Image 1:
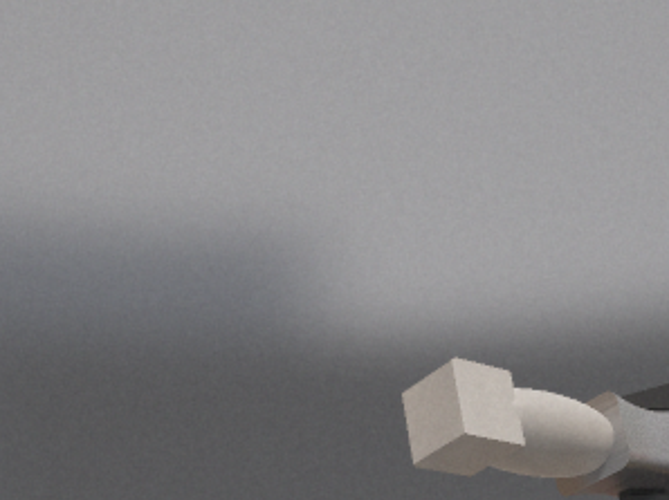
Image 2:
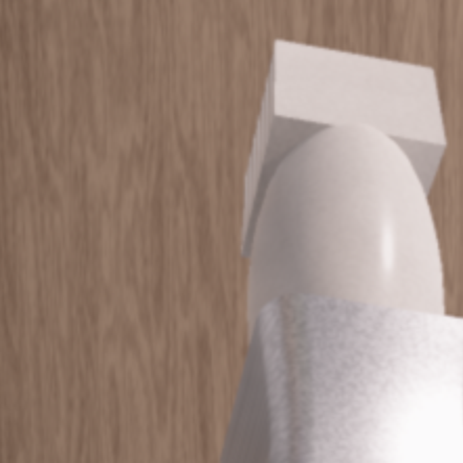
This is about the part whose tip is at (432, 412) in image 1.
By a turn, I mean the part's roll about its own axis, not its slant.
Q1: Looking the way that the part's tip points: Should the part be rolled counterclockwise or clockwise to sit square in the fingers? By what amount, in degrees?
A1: 10.3 degrees counterclockwise
